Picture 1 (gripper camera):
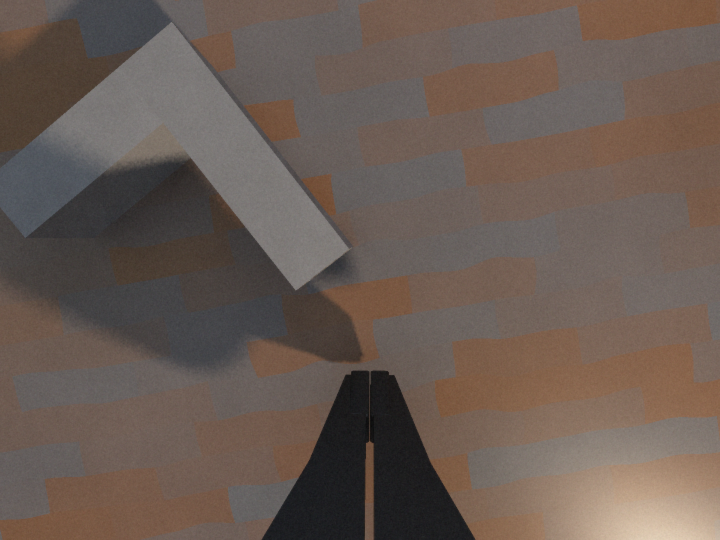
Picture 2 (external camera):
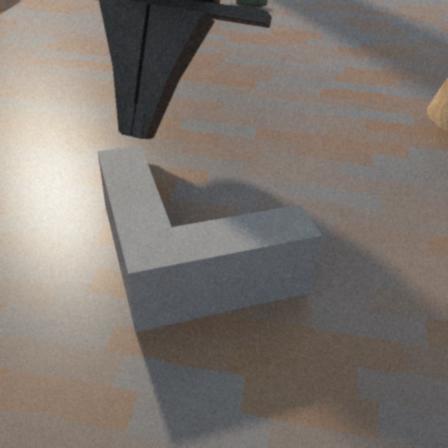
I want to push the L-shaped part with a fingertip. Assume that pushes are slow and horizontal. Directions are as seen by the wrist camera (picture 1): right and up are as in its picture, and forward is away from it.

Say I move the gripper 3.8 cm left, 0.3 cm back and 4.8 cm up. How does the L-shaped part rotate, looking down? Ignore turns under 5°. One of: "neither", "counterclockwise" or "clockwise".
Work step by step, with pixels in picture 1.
The push goes from (369, 384) to (255, 239).
In picture 1, it goes mostly up.
The center of mass is at (192, 165).
The push's line passes through the center of mass.
Pushing up, through the center of mass, slides it with almost no turn.
Answer: neither

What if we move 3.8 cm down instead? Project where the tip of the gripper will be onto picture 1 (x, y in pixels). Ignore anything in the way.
(369, 495)

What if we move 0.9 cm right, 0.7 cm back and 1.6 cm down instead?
(399, 439)
